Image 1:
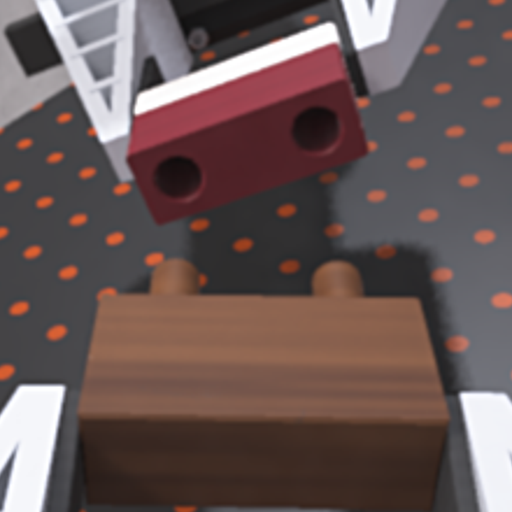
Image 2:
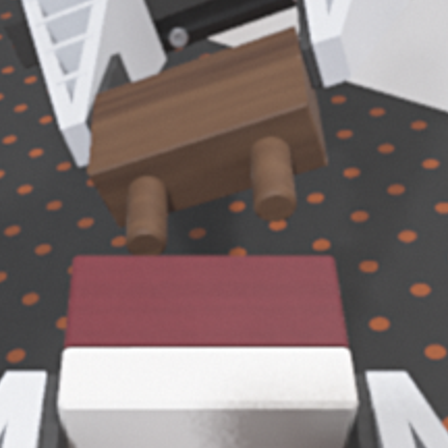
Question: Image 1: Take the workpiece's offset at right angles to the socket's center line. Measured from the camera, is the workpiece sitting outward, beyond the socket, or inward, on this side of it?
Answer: Outward
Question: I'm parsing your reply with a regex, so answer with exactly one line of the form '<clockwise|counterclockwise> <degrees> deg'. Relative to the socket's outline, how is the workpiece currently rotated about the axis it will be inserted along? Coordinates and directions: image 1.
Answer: clockwise 21 deg
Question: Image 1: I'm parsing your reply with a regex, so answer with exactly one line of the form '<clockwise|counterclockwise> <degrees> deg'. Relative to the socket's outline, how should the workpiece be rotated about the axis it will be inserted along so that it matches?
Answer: counterclockwise 21 deg
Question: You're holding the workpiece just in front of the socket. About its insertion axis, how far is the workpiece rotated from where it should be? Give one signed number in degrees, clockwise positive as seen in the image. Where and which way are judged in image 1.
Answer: +21°
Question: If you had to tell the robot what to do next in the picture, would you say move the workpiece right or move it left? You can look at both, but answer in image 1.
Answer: I'd say move it left.
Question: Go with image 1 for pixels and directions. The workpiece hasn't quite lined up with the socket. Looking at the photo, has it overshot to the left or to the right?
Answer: It has overshot to the right.
